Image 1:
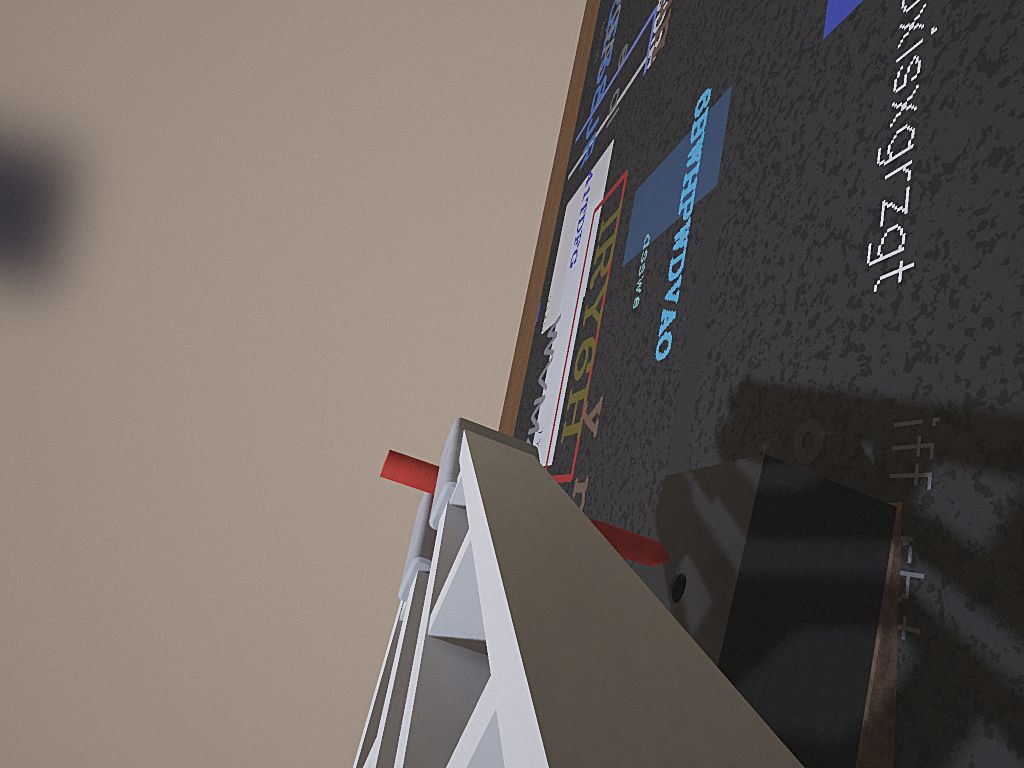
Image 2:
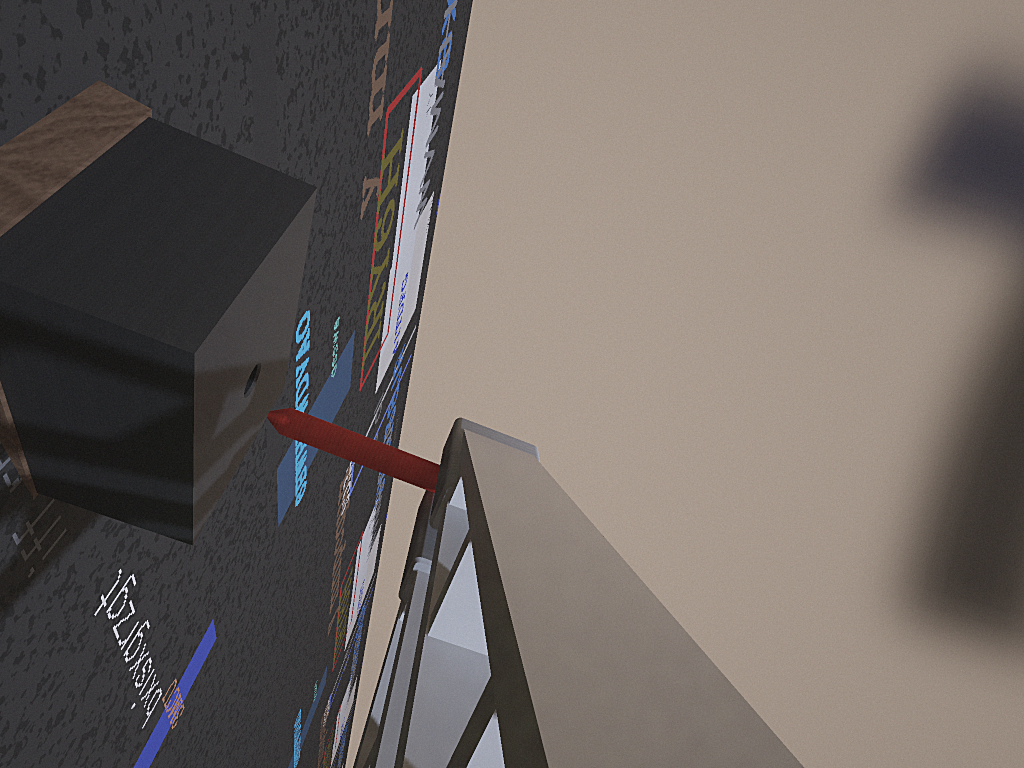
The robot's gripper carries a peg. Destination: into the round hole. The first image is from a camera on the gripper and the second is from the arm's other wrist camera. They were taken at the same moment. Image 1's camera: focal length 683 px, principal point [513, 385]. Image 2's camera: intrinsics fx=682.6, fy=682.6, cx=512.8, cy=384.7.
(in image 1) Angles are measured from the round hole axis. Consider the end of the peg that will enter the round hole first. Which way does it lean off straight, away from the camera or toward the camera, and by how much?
Away from the camera, 2°

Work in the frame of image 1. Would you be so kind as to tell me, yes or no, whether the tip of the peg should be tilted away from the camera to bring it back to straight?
No

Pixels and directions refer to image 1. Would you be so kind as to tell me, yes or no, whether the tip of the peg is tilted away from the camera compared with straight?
Yes

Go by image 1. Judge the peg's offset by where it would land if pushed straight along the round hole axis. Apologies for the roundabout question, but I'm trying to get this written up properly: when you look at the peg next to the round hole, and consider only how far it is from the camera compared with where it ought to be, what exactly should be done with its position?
Move it farther from the camera

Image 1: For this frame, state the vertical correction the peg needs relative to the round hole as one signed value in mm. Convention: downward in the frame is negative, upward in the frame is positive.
-4 mm
